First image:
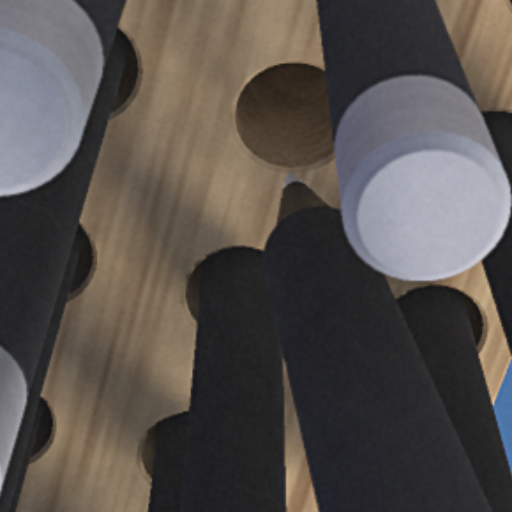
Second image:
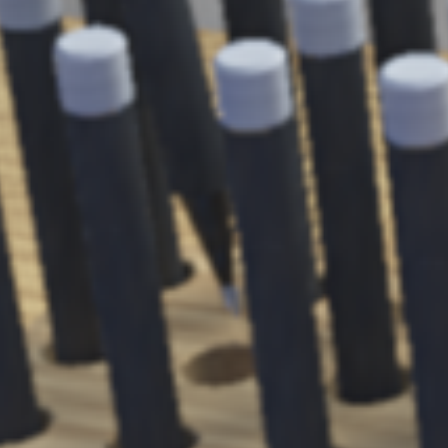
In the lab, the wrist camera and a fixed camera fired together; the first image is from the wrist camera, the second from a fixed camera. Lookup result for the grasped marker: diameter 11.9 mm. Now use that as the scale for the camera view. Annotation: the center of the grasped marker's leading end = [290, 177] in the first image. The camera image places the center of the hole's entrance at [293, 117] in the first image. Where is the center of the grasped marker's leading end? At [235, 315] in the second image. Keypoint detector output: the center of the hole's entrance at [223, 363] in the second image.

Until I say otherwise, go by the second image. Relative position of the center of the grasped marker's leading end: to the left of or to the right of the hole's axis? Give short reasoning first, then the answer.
Leading end at [235, 315], hole at [223, 363]
Gap along the axis ≈ 10.6 mm
Pushed straight in, it lands at [242, 365]
Its miss has a component of 18.6 px right
Scale that way ≈ 5.36 px/mm
Offset = 18.6 / 5.36 = 3.5 mm
Answer: right
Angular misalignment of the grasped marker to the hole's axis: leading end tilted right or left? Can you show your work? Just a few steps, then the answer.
Leading end at [235, 315]
50 mm back along its center line: [171, 64]
If it were straight, that would be at [201, 70]
The difference has a component of 29.1 px left
At about 5.63 px/mm, that's 29.1 / 5.63 = 5.2 mm
Its tail end leans asin(5.2 / 50) = 6° that way, so its leading end points right
Answer: right
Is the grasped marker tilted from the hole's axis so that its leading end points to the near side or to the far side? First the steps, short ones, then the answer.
If it were straight, the grasped marker would be seen about 62° from end-on
It's seen about 69° from end-on
Its tail end leans 69 - 62 = 7° to the far side, so its leading end points to the near side
Answer: near side
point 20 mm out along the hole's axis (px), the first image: [296, 184]
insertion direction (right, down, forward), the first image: [-0.14, -0.38, 0.92]
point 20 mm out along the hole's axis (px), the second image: [210, 270]
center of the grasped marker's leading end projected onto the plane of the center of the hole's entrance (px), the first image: [288, 142]
